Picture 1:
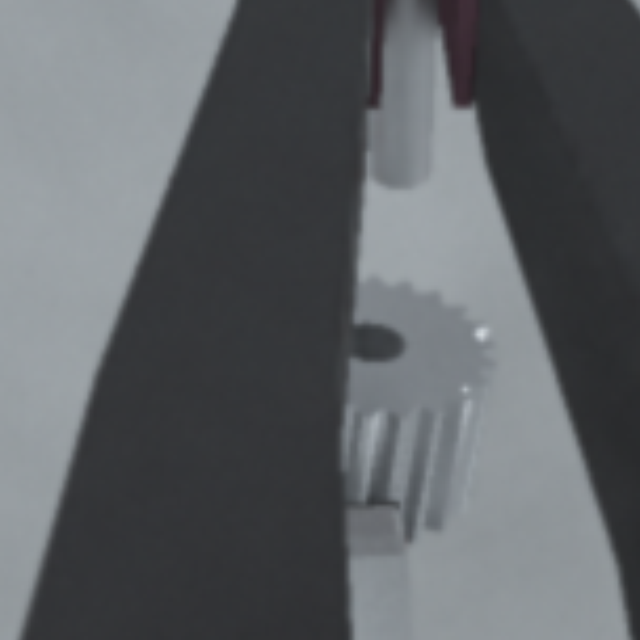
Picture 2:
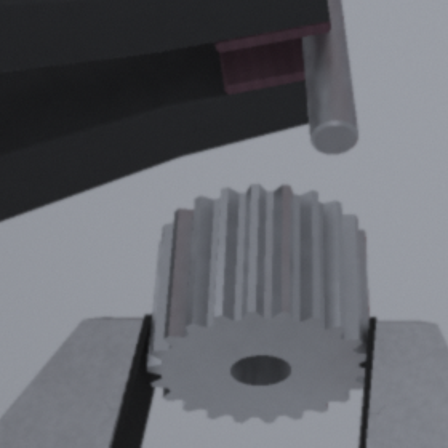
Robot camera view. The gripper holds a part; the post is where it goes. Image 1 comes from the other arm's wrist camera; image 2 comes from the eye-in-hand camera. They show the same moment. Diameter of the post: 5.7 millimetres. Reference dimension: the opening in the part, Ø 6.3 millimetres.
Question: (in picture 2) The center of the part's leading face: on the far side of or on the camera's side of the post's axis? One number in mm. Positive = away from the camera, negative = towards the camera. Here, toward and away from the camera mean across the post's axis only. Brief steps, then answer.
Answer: Picture 2: leading end at [263, 245], post at [334, 140]
Picture 1: leading end at [371, 342], post at [399, 175]
Let g be the gap along the axis, d the offset away from picture 2's camera, and s the offset to the right in picture 2
s ≈ -9.0 mm
In picture 2 it looks 10.8 mm out along the axis: 0.72 g + 0.7 d + 0.03 s = 10.8
In picture 1 it looks -1.8 mm across the axis (right is positive): -0.99 d - 0.16 s = -1.8
Solving: g = 12.2 mm, d = 3.3 mm
Answer: +3.3
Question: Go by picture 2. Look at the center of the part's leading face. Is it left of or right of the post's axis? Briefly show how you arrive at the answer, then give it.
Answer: Leading end at [263, 245], post at [334, 140]
Gap along the axis ≈ 12.2 mm
Pushed straight on, it lands at [260, 165]
Its miss has a component of 76.0 px left
Scale that way ≈ 8.49 px/mm
Offset = 76.0 / 8.49 = 9.0 mm
Answer: Left
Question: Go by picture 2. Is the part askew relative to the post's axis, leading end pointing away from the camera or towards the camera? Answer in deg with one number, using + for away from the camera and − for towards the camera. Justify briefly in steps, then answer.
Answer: If it were straight, the part would be seen about 50° from end-on
It's seen about 56° from end-on
Its back end leans 56 - 50 = 6° away from the camera, so its leading end points towards the camera
Answer: -6
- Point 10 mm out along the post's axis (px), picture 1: [395, 263]
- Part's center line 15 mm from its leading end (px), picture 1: [352, 469]
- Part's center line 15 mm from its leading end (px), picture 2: [260, 368]
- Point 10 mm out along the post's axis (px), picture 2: [341, 204]
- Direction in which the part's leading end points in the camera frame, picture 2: [-0.07, -0.71, 0.70]
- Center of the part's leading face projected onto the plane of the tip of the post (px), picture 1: [375, 232]
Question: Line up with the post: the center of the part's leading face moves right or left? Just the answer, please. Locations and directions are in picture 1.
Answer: Right
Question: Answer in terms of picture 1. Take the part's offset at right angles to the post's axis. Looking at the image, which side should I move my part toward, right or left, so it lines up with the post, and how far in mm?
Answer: Right, 1.9 mm
